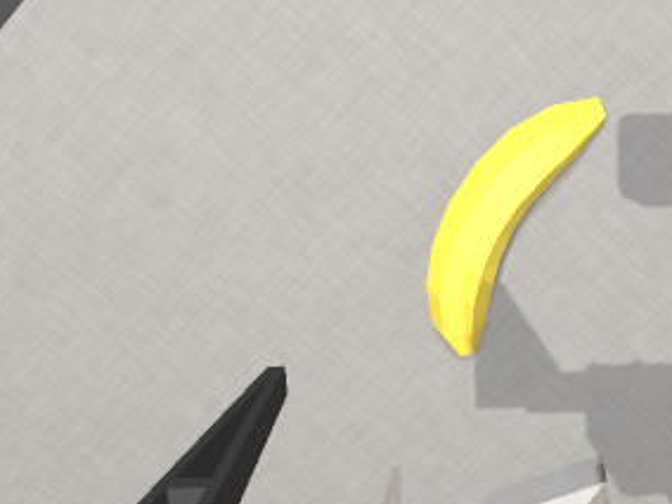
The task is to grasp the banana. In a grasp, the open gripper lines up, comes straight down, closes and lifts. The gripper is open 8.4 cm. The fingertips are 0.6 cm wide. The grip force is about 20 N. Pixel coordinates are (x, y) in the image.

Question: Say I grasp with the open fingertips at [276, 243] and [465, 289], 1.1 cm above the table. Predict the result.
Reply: A finger hits the banana on the way in.
